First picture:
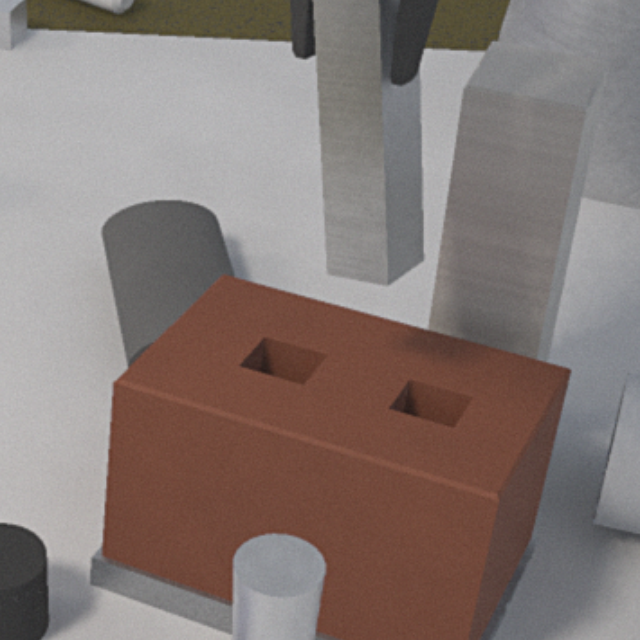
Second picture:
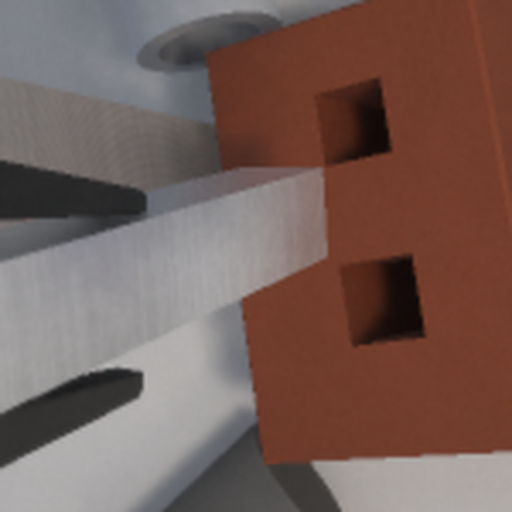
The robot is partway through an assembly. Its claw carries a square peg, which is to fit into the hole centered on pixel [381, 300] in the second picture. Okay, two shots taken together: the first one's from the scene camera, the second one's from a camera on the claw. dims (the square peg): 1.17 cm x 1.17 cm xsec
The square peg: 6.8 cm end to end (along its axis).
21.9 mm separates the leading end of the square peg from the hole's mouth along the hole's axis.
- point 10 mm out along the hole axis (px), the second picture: (349, 305)
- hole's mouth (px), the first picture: (283, 360)
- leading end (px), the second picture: (285, 210)
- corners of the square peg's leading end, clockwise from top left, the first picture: (327, 274), (363, 249), (424, 260), (388, 286)
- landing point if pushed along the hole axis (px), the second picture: (361, 211)
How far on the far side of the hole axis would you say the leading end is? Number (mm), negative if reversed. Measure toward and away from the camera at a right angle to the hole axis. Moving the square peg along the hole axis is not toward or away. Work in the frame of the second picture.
+2.1
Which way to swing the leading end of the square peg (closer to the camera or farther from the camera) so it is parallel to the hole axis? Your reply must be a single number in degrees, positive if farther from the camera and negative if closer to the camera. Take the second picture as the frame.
-1
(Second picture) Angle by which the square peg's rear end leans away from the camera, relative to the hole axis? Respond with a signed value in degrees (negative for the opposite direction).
-1
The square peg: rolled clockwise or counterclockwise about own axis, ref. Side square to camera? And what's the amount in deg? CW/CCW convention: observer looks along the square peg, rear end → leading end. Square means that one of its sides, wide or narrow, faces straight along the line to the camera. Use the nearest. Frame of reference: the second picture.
19 deg clockwise
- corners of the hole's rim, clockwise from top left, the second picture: (338, 265), (411, 253), (425, 337), (351, 346)
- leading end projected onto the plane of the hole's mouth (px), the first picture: (357, 379)
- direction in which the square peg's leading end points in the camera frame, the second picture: [0.50, -0.14, 0.86]
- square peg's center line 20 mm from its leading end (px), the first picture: (371, 154)
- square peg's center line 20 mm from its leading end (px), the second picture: (200, 241)
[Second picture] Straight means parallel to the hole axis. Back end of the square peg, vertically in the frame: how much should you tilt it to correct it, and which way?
10°, up
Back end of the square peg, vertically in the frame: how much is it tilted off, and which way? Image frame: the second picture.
10°, down
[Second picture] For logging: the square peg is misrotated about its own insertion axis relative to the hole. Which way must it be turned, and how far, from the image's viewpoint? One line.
counterclockwise 12 degrees
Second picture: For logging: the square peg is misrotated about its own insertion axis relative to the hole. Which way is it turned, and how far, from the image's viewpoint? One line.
clockwise 12 degrees
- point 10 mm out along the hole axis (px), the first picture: (290, 311)
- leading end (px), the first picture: (375, 267)
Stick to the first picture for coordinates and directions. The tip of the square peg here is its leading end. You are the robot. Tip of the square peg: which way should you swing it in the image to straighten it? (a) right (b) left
b
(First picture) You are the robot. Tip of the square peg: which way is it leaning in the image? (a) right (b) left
a
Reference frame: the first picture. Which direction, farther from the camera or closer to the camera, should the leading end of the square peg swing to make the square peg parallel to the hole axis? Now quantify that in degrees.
3 deg farther
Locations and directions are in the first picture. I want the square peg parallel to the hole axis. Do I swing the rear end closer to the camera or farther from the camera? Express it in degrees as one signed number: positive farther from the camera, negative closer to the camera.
-3
